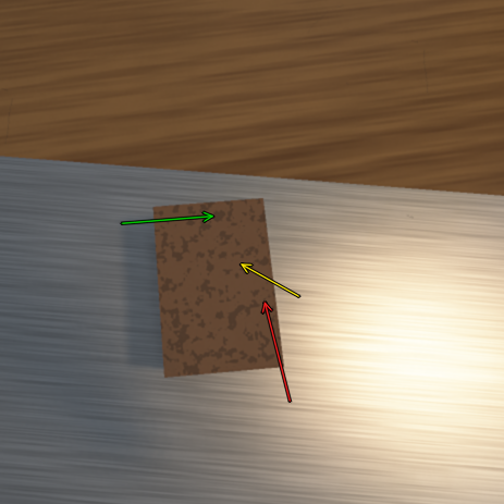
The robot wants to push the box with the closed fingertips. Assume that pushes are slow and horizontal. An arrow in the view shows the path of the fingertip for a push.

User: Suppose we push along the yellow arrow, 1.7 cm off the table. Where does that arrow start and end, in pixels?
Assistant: From [298, 296] to [241, 264]

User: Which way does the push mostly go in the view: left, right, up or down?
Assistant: left

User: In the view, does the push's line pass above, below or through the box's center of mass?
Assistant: Above it

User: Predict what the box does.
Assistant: It slides, and turns counterclockwise by about 20° (seen from above).
